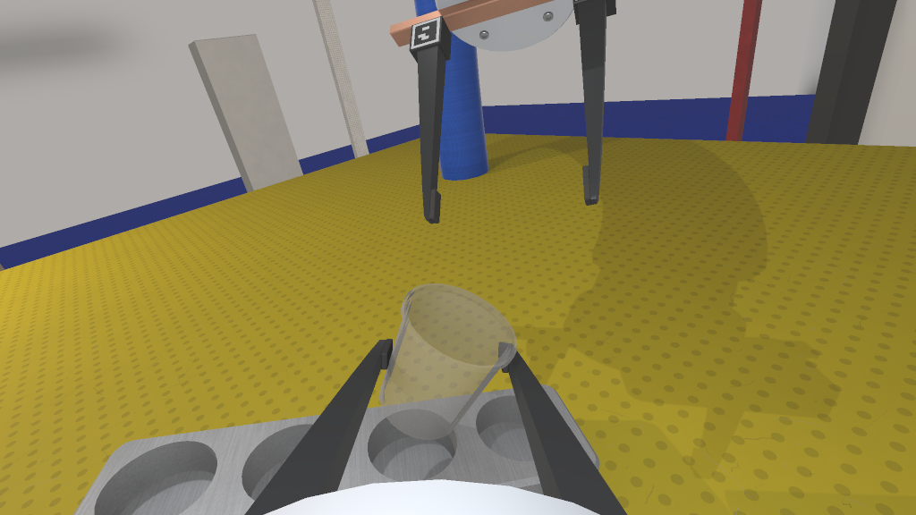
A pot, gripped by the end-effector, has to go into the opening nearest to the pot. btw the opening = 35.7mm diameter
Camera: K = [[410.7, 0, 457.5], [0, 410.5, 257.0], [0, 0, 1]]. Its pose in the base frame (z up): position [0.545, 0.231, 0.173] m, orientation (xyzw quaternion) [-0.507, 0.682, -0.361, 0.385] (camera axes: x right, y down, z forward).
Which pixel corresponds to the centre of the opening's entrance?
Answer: [412, 442]
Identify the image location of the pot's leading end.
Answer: [420, 402]
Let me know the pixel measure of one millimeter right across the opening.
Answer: 2.5
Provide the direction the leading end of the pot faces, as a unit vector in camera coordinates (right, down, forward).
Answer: [-0.38, 0.82, 0.44]
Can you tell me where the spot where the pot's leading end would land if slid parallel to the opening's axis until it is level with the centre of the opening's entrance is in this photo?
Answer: [420, 441]
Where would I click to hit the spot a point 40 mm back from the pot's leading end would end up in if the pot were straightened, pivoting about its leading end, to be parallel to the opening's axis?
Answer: [420, 312]
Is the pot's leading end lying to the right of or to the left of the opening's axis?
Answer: right
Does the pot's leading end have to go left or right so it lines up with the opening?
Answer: left
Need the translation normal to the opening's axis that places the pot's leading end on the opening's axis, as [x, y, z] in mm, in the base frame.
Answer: [0.2, 2.8, 0.6]
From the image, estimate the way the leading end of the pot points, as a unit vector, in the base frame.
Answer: [0.12, 0.51, -0.85]
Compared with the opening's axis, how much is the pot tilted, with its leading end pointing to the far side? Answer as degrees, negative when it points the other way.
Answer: +6
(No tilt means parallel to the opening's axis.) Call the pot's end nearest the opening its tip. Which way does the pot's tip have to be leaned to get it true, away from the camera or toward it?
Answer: Toward
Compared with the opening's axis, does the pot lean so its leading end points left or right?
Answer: left
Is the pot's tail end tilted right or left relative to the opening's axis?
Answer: right
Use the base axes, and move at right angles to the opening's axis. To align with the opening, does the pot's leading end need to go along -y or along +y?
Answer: +y
